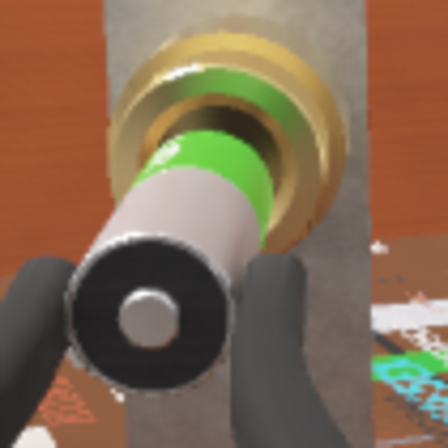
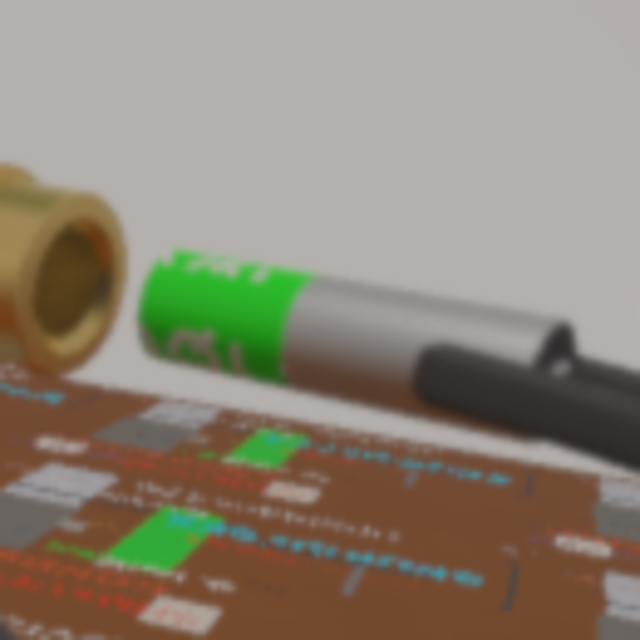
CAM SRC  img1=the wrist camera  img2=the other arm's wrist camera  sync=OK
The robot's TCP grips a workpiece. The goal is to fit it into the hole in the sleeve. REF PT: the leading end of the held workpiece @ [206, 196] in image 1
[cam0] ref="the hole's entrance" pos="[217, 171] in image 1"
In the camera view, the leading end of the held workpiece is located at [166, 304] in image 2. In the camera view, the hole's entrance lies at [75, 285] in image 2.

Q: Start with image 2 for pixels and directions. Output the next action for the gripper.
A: It's lined up and straight, so push it straight in.
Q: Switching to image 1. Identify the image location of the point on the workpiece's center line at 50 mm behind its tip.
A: [150, 317]
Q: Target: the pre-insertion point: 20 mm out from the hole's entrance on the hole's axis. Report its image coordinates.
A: [200, 207]
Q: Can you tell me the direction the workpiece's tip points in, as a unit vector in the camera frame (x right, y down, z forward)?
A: [-0.01, -0.23, 0.97]
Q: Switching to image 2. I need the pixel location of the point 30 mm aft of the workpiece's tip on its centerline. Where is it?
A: [383, 348]
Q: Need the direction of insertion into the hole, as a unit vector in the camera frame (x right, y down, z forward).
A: [-0.74, -0.24, 0.62]
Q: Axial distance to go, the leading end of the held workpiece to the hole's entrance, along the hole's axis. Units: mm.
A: 14 mm
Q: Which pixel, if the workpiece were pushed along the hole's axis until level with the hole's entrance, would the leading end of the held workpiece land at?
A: [75, 286]
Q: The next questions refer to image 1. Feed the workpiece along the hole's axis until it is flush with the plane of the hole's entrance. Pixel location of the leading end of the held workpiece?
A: [218, 171]
